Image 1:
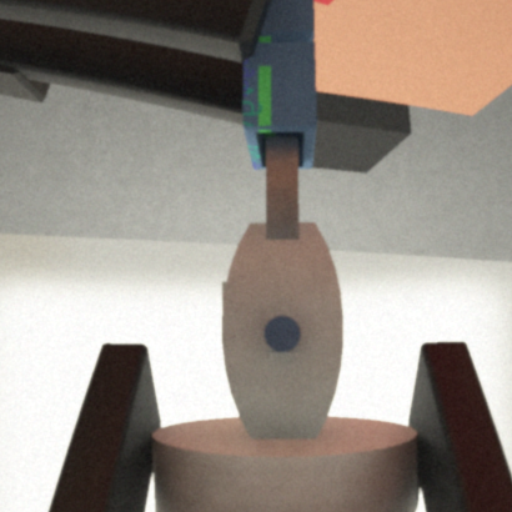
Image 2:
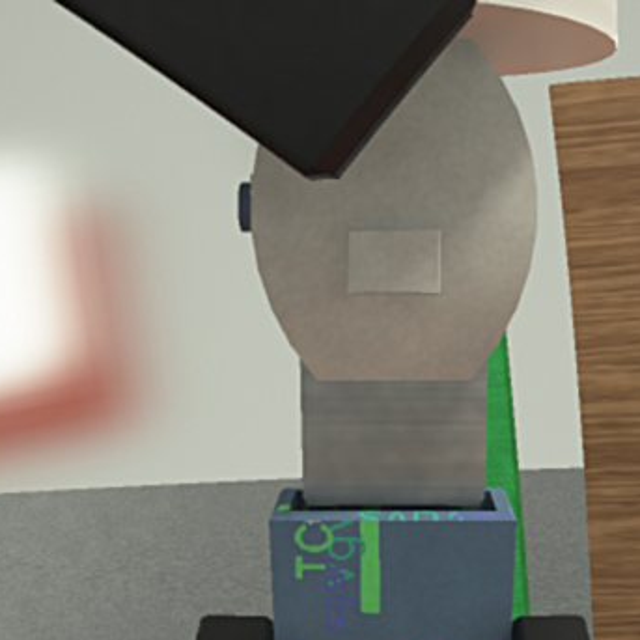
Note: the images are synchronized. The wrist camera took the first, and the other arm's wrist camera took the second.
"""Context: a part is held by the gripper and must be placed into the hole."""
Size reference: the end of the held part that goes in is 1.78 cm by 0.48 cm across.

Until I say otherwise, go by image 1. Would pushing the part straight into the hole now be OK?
Yes. It's lined up and straight, so guide it straight in.
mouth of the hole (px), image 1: (281, 151)
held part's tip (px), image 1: (283, 152)
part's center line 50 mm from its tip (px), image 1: (284, 465)
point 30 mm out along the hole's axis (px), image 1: (282, 338)
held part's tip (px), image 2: (393, 498)
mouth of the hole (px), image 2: (392, 500)
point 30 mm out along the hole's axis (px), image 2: (392, 197)
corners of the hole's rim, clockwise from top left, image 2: (295, 491), (490, 491), (497, 511), (288, 511)
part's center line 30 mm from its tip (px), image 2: (393, 196)
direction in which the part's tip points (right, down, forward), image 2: [0.00, 0.95, 0.32]
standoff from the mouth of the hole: 0 mm
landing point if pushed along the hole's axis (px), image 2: (393, 500)
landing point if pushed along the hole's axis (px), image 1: (283, 151)
